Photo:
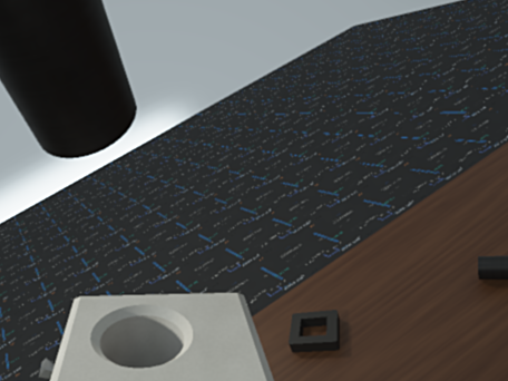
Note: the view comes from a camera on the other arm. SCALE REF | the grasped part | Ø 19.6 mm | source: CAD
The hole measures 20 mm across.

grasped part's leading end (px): (86, 120)
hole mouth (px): (141, 333)
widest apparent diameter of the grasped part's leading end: 105 px
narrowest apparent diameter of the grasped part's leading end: 64 px
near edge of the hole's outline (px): (145, 361)
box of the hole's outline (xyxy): [99, 309, 184, 361]
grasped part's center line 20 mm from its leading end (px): (37, 14)
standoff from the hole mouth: 48.2 mm
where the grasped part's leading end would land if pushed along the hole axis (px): (106, 329)
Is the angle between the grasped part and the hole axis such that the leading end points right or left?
right
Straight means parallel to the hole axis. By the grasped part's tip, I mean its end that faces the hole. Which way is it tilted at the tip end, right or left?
right
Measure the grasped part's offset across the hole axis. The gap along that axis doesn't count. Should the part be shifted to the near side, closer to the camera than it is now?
Yes
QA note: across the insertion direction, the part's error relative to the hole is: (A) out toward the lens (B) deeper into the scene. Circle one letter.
B
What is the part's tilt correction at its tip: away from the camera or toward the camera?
The tip needs 29° toward the camera.
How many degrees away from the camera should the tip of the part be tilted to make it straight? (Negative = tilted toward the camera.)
-29°
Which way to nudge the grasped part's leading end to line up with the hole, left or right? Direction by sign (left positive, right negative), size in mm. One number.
-8.3
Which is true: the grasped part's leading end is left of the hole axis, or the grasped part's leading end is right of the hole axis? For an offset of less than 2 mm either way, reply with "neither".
left
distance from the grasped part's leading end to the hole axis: 8.7 mm
